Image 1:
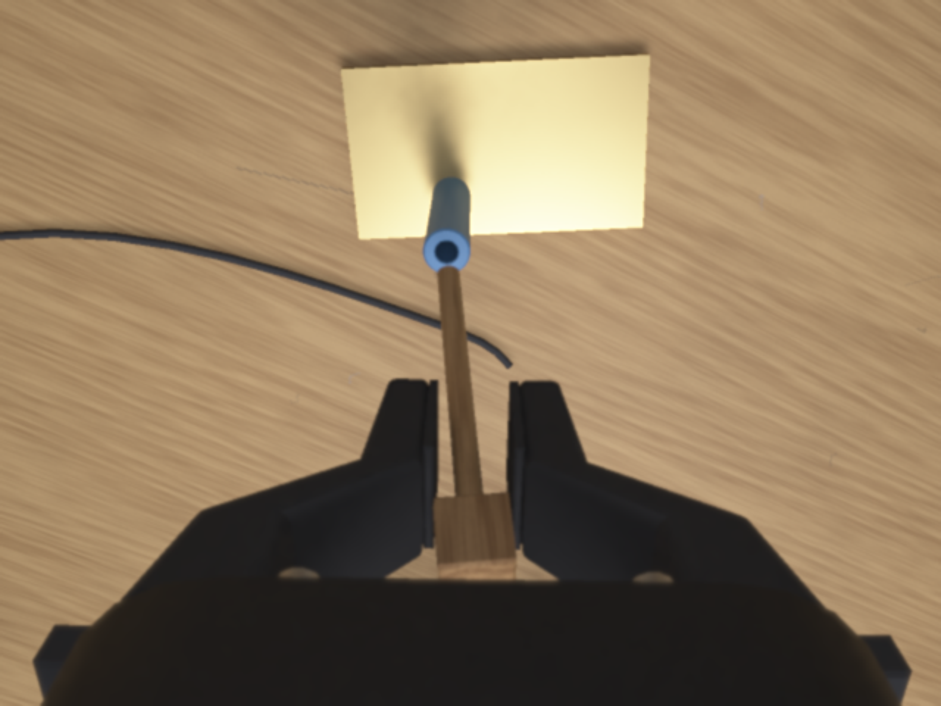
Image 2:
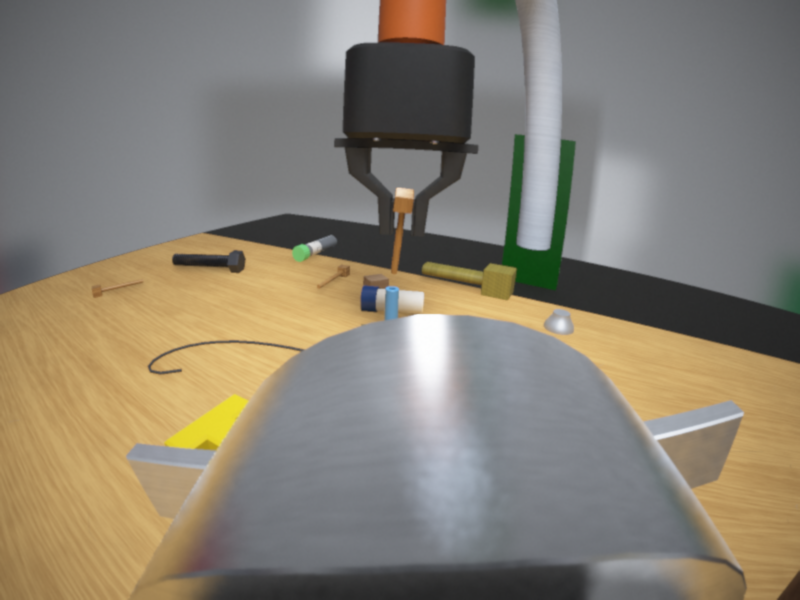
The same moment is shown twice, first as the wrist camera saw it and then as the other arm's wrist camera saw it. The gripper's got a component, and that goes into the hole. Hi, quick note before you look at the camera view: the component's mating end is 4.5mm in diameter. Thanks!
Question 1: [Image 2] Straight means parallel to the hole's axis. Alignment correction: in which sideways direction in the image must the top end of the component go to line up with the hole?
Left
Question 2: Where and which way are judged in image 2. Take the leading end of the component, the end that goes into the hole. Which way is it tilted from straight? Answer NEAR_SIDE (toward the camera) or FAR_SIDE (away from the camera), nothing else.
FAR_SIDE
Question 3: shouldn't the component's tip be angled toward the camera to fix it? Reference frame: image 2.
yes
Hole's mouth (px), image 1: [446, 252]
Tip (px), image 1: [448, 273]
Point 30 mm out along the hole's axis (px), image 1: [441, 306]
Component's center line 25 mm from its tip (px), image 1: [457, 371]
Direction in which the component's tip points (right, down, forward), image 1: [-0.09, -0.75, 0.66]
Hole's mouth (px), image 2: [392, 288]
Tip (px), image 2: [393, 272]
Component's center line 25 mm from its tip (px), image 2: [397, 244]
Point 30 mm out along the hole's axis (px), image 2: [393, 248]
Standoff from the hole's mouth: 12.4 mm
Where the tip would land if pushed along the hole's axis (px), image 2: [393, 288]
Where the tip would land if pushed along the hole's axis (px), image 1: [450, 253]
